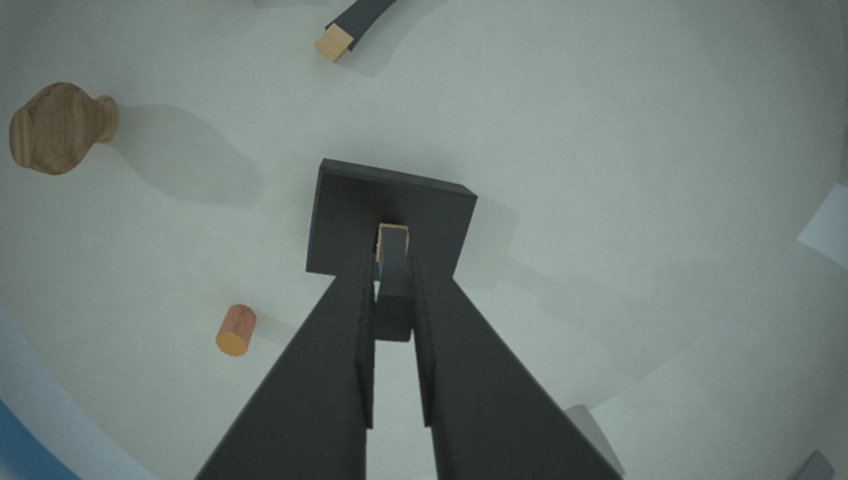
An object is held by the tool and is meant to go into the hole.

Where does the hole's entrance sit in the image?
x=388, y=242

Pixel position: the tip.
x=392, y=237

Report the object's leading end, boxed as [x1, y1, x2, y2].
[378, 223, 406, 250]

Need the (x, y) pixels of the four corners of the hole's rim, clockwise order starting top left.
x=377, y=226, x=406, y=230, x=400, y=257, x=371, y=253

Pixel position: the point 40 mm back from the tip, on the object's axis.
x=393, y=302

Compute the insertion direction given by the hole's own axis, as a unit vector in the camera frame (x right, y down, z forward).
[-0.20, -0.38, 0.90]

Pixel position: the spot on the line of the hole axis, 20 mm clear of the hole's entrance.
x=396, y=269

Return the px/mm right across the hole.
2.8

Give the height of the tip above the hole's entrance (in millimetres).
3.2 mm

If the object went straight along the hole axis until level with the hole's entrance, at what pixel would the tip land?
x=390, y=233

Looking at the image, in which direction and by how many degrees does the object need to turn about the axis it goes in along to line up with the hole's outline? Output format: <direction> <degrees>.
clockwise 5

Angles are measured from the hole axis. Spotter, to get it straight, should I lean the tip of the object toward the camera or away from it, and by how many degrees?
Toward the camera, 3°

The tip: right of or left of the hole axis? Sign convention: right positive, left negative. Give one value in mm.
+1.6

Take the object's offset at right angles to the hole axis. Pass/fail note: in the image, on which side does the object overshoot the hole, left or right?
Right

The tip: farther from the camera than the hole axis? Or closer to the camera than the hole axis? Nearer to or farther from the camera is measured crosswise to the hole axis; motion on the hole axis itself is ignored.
Closer

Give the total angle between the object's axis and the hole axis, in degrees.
7°
